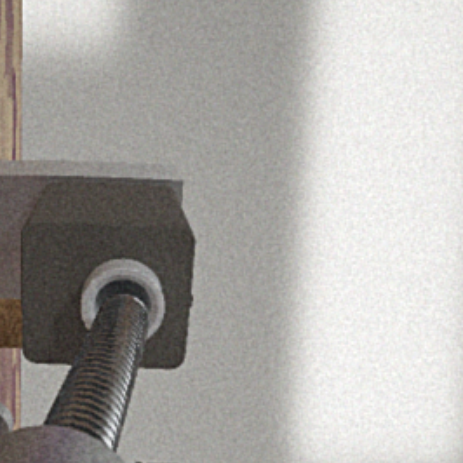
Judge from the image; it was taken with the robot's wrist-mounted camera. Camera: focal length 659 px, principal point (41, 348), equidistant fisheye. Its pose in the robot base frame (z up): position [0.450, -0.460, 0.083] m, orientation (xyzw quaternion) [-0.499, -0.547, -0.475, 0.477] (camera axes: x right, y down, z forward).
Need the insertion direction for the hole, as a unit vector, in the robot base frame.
[-0.46, 0.89, 0.00]
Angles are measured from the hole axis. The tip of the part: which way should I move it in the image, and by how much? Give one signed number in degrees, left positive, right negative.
7.9°
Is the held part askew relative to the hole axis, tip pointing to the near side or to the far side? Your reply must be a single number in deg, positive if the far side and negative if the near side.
1.3
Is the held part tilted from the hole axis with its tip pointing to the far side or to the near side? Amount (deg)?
Far side, 1.3°
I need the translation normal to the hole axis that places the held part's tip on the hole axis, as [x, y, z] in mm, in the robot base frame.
[-0.1, -0.1, -0.4]
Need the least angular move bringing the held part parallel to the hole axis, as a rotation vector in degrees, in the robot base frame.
[-7, -4, 1]
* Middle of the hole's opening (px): (122, 308)
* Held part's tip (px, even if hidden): (124, 318)
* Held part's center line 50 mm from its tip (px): (95, 396)
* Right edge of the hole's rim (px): (151, 307)
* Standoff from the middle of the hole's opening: 0.78 cm
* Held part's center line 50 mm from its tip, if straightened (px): (125, 401)
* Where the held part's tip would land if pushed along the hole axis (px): (123, 308)
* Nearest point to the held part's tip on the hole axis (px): (122, 317)
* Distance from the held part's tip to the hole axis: 0.04 cm
